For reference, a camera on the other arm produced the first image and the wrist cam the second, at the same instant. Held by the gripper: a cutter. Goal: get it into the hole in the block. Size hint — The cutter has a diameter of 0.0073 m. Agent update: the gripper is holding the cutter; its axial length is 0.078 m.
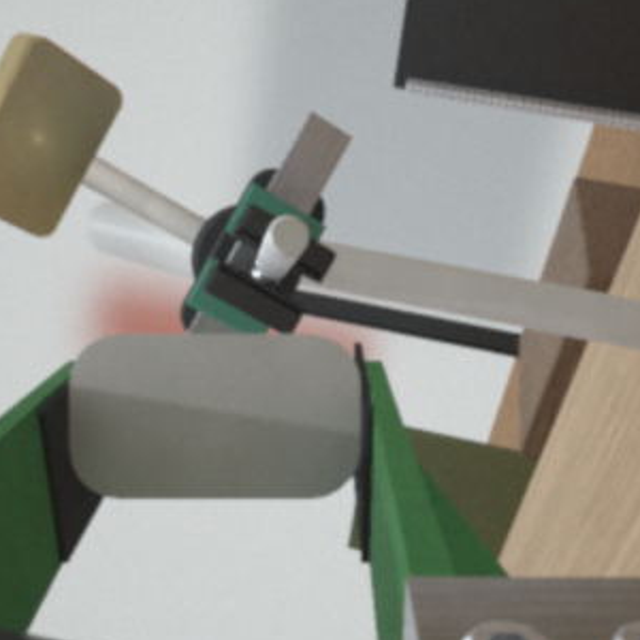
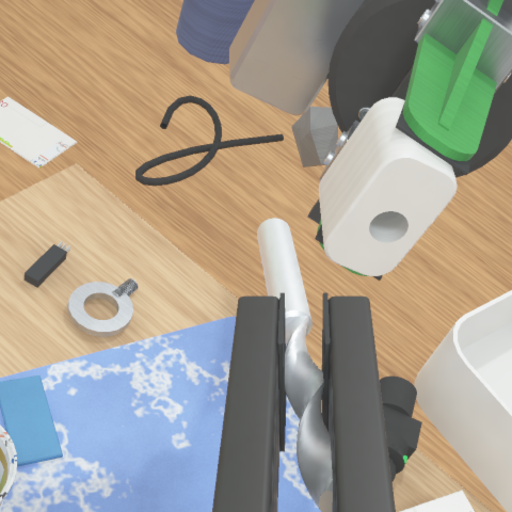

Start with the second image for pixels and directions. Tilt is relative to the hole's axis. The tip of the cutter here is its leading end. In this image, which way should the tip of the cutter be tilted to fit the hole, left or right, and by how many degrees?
Right, 6.1 degrees

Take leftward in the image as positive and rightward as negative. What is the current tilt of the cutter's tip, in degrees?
6.1°

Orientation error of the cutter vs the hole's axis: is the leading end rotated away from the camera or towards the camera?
Away

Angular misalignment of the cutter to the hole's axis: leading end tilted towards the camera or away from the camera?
Away

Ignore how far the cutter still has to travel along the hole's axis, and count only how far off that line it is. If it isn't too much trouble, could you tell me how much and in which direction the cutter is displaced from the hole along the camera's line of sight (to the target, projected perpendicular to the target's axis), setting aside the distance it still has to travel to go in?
12 mm toward the camera
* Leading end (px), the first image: (288, 235)
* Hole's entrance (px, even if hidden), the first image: (250, 405)
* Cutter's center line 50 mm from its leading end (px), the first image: (268, 271)
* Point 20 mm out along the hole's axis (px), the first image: (260, 395)
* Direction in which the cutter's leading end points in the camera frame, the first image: [0.14, 0.00, -0.99]
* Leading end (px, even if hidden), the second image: (273, 231)
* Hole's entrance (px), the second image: (388, 227)
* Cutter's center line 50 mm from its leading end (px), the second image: (304, 382)
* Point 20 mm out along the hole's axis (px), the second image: (399, 282)
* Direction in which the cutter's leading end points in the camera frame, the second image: [-0.14, -0.61, 0.78]
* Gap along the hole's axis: 12 mm
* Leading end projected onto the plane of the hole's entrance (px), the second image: (272, 198)
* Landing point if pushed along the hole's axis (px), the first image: (284, 223)
